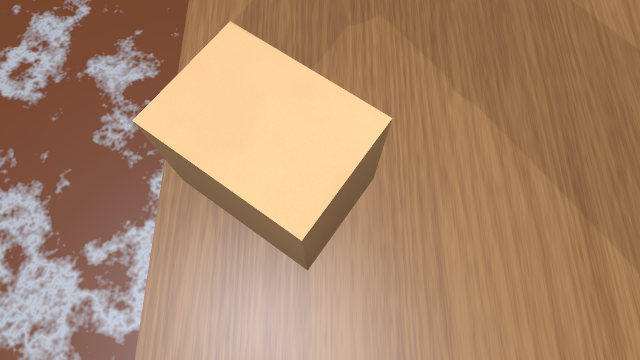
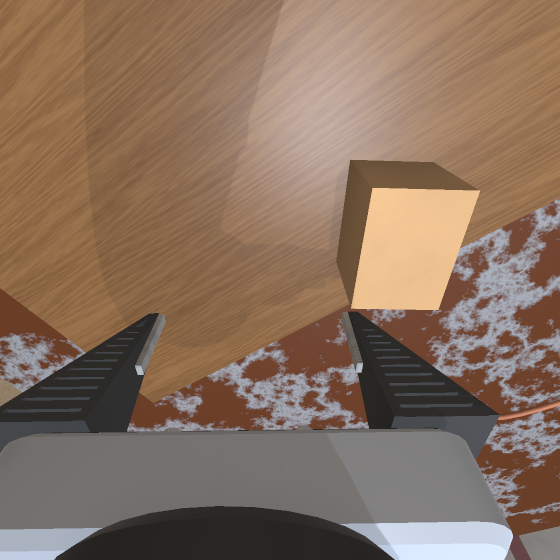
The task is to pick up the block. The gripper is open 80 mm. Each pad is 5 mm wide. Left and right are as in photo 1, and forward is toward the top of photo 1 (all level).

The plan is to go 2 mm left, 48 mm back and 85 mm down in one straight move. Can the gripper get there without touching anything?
No
